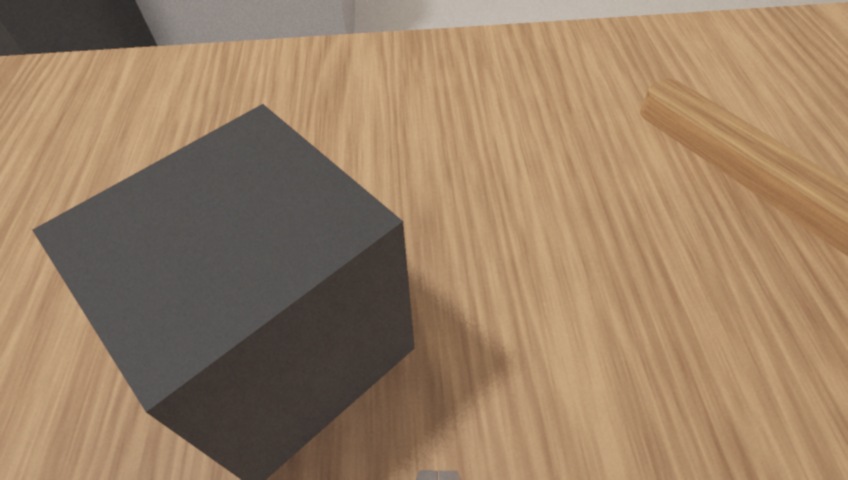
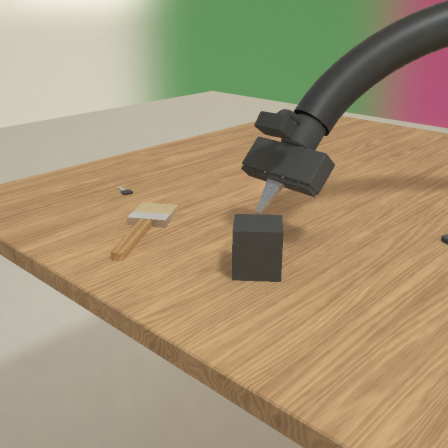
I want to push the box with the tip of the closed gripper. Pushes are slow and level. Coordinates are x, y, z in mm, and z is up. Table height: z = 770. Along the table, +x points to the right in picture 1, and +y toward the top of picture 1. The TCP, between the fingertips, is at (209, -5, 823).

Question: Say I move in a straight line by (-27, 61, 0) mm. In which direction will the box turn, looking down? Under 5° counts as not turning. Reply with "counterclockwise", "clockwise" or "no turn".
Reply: counterclockwise

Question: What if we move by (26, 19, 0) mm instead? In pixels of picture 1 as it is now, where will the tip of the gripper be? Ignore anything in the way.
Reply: (557, 380)

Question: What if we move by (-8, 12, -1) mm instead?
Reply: (398, 418)

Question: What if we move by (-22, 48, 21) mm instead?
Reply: (334, 215)

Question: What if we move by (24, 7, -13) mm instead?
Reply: (546, 457)

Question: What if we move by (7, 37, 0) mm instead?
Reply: (465, 308)

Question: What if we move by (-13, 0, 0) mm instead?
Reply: (369, 479)
